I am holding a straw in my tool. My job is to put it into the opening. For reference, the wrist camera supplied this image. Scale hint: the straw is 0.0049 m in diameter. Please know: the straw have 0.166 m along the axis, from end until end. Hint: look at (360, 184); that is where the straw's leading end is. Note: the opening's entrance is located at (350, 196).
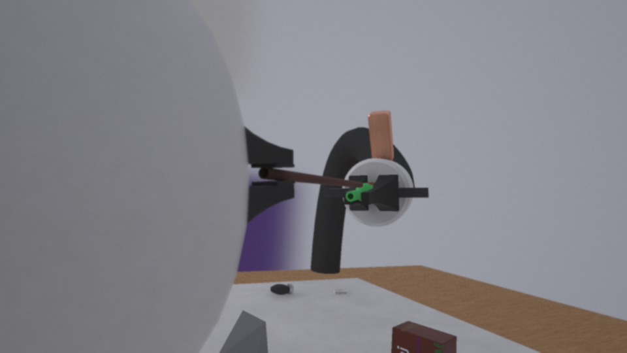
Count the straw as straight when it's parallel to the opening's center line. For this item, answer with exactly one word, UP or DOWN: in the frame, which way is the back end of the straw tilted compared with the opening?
UP
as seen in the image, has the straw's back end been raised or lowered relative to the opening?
it's been raised.
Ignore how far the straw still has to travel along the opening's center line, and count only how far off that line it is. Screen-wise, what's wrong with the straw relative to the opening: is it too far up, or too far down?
It's too far up on the screen.
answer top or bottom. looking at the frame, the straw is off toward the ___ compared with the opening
top
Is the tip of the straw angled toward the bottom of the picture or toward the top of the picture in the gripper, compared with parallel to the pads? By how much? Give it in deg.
4 deg down
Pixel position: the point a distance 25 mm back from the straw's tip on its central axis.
(352, 184)
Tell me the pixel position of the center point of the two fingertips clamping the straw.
(282, 174)
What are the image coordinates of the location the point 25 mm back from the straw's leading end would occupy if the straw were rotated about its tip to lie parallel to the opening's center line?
(352, 186)
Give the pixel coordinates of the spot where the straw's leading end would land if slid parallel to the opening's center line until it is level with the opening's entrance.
(363, 184)
